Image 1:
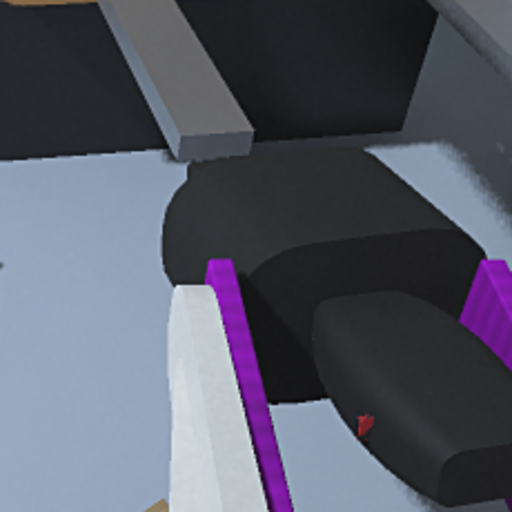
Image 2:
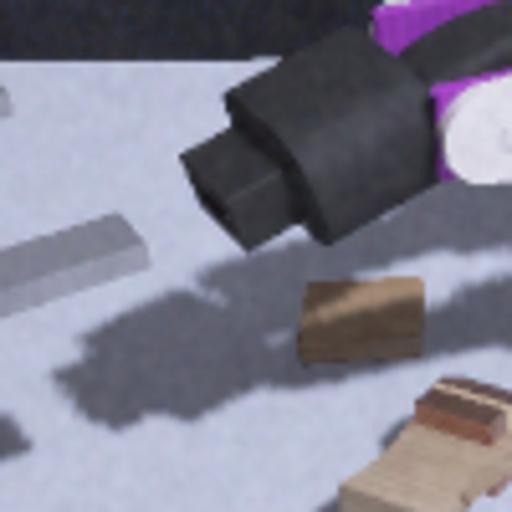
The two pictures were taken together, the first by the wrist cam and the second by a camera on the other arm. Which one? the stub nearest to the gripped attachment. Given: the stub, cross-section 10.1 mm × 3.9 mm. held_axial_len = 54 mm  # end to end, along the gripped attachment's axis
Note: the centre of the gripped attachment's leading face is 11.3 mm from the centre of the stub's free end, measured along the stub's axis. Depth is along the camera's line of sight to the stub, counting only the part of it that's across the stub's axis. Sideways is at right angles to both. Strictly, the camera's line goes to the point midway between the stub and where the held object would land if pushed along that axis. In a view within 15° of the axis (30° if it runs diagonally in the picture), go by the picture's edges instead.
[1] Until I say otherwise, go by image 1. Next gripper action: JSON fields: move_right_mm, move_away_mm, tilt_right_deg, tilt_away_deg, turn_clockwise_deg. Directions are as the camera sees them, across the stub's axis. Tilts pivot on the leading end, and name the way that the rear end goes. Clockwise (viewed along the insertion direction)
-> {"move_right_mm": -0.6, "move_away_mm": 1.4, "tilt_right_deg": -6, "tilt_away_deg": 11, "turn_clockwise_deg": 2}

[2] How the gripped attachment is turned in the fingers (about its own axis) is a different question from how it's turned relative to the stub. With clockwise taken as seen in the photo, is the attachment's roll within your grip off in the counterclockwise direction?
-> Yes

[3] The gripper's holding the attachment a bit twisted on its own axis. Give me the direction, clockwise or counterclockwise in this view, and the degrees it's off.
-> Counterclockwise, 2°

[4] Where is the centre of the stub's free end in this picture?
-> [215, 145]

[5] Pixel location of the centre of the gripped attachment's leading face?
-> [245, 189]

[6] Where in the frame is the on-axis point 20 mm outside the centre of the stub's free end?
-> [270, 243]

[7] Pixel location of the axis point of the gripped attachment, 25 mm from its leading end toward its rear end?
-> [335, 292]

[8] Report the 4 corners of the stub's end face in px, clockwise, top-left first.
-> [180, 136], [254, 130], [249, 154], [176, 160]

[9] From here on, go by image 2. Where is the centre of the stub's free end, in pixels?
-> [134, 239]

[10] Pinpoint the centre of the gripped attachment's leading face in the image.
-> [211, 204]

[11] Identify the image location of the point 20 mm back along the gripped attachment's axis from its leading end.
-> [336, 134]

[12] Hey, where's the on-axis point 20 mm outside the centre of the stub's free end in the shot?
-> [270, 193]

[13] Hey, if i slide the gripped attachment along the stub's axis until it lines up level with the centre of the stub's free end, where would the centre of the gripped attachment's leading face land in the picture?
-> [133, 230]

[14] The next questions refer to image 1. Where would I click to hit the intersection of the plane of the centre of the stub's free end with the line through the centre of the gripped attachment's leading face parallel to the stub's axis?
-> [215, 136]

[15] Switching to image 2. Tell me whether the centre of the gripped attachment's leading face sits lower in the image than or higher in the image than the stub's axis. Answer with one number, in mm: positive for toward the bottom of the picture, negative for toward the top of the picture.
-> -1.2

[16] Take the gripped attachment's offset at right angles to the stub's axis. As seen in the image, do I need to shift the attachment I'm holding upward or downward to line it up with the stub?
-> downward

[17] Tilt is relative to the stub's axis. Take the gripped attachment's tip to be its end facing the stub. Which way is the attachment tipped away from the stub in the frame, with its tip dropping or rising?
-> dropping

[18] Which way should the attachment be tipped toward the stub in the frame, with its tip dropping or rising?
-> rising
